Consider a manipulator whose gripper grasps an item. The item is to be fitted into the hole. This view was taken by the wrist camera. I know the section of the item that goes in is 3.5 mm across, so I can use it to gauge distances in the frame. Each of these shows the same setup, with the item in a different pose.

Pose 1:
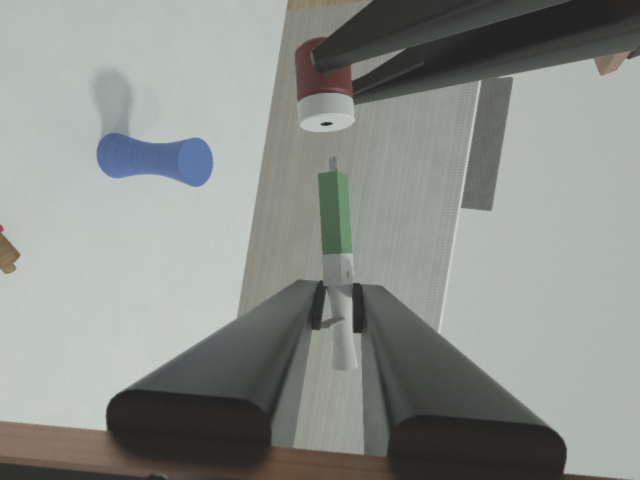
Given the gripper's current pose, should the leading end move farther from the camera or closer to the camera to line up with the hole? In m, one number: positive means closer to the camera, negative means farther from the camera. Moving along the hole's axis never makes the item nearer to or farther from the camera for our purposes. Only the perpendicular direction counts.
+0.0023
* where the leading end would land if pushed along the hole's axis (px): [330, 125]
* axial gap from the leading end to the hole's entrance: 0.0101 m

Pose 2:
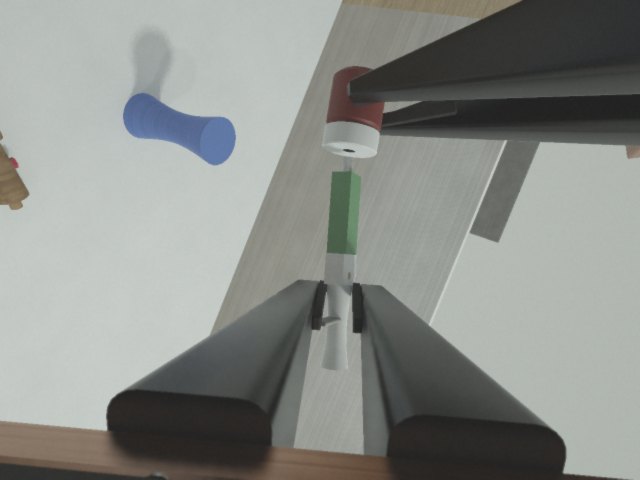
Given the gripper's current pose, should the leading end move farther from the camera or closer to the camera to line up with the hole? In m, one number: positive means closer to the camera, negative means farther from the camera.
0.0000
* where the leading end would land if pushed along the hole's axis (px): [349, 150]
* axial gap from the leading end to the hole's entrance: 0.0021 m

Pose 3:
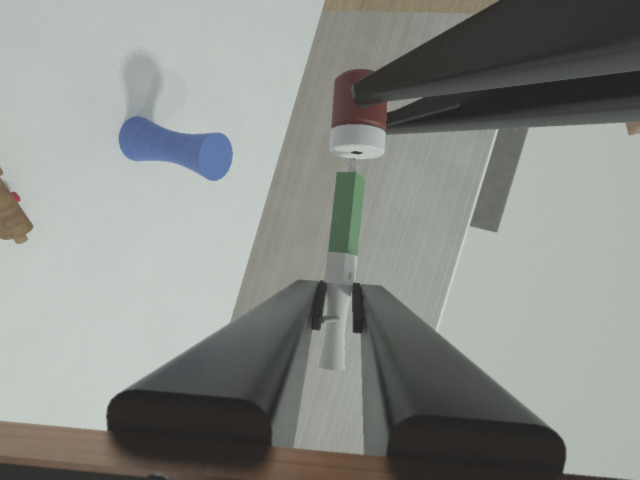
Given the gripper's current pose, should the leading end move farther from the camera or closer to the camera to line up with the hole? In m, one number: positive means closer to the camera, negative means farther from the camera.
+0.0005
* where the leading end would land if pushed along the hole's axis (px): [353, 153]
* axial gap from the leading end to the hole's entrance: 0.0019 m

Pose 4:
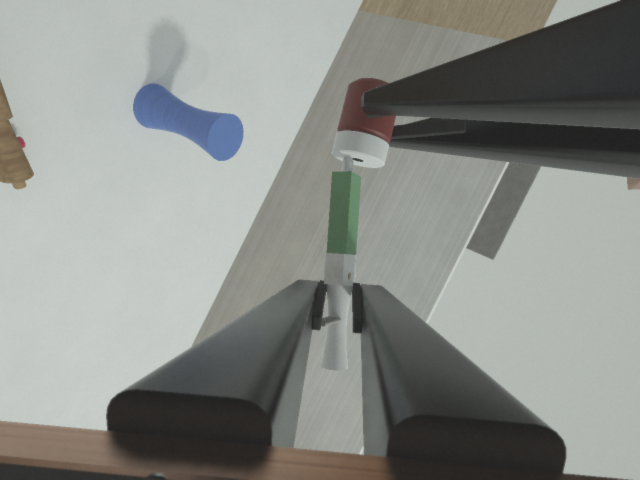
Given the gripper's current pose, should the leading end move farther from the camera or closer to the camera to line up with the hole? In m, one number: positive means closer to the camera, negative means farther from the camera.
-0.0026
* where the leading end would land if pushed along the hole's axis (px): [348, 155]
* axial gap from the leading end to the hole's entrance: 0.0005 m

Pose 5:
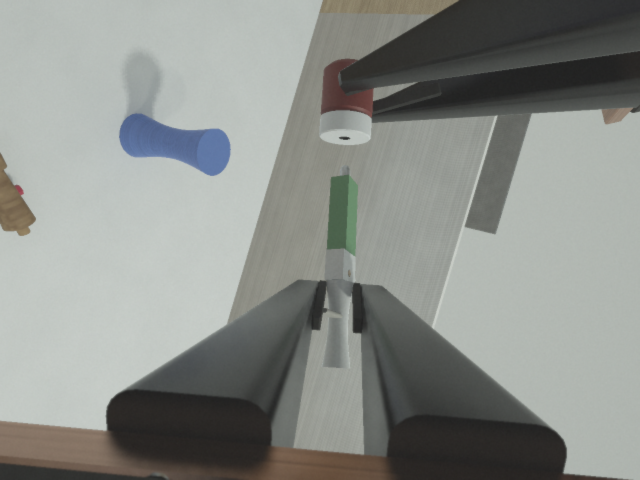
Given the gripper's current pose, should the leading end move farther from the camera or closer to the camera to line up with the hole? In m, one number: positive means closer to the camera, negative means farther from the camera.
+0.0015
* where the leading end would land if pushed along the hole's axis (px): [347, 139]
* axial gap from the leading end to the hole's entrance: 0.0094 m

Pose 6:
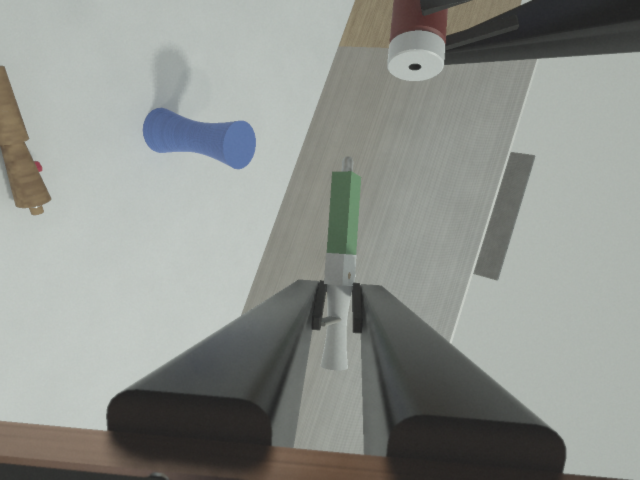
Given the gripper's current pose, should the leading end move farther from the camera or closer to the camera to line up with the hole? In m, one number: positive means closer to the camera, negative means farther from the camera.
+0.0031
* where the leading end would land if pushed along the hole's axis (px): [357, 69]
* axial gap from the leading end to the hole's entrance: 0.0300 m

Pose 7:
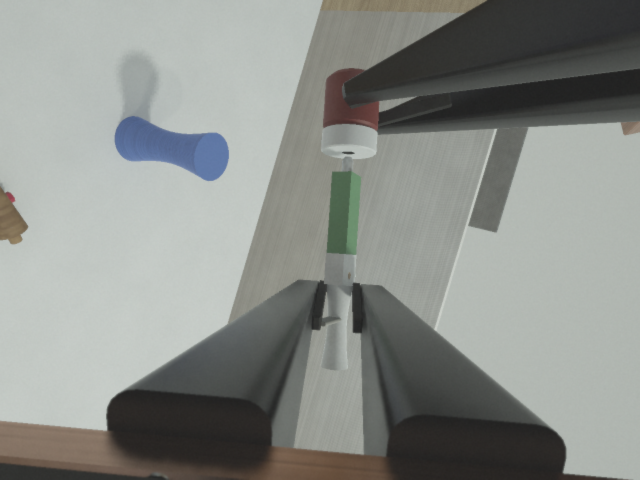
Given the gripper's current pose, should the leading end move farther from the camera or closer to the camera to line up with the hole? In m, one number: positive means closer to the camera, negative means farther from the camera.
0.0000
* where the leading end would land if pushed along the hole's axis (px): [348, 152]
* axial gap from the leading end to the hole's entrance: 0.0014 m

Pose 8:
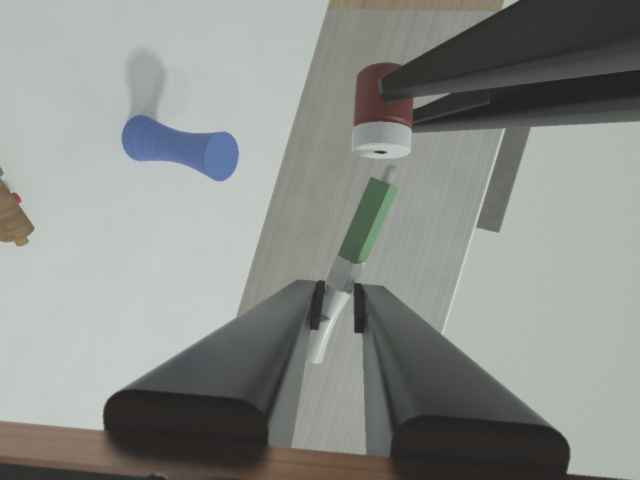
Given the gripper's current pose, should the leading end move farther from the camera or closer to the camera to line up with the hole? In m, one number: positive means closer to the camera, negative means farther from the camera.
-0.0018
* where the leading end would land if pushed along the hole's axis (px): [393, 151]
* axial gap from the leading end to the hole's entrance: 0.0041 m
